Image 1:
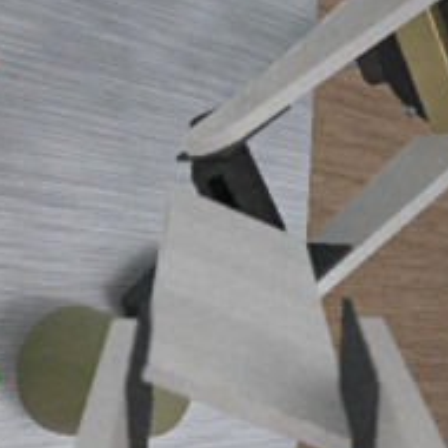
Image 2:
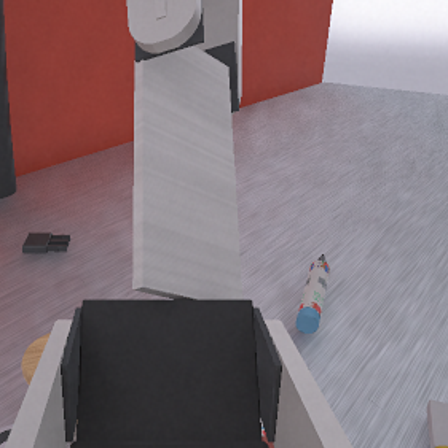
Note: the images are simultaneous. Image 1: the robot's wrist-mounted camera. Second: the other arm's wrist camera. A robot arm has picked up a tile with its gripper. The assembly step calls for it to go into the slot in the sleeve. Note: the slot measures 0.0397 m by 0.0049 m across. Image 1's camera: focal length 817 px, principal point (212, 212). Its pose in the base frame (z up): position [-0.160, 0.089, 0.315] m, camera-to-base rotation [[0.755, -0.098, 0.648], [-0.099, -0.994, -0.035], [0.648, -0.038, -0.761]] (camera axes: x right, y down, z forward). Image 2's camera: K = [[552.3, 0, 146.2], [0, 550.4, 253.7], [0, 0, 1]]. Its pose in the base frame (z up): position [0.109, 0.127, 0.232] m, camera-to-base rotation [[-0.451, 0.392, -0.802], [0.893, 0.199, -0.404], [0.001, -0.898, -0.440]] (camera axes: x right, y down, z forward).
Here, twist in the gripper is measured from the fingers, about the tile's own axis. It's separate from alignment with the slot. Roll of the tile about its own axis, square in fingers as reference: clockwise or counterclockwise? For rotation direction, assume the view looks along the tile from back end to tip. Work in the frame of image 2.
clockwise

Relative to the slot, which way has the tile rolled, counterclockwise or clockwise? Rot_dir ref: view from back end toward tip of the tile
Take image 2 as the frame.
counterclockwise

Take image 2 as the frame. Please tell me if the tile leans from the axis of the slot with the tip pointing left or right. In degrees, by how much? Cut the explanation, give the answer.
0 deg

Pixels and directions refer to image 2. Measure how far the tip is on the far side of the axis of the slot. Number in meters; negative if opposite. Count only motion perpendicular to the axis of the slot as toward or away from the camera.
-0.0005

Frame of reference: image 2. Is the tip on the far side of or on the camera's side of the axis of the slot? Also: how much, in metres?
0.0005 m to the camera's side

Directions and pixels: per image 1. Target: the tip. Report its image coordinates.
(236, 218)

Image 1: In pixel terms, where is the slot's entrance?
(244, 240)

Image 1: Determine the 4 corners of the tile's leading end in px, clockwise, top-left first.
(173, 183), (304, 240), (298, 252), (167, 196)

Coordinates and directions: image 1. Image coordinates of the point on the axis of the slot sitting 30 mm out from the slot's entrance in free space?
(249, 290)

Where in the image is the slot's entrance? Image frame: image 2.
(166, 304)

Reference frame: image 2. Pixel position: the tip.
(191, 301)

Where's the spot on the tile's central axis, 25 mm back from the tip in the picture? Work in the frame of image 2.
(189, 218)

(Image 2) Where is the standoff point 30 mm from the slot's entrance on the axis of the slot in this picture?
(165, 206)

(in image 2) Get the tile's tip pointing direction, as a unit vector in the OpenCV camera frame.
[0.00, 0.94, -0.34]

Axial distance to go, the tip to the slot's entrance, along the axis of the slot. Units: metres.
0.0007 m

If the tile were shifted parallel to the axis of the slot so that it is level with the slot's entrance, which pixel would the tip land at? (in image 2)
(191, 303)

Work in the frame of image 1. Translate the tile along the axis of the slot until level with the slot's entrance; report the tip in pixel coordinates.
(236, 217)
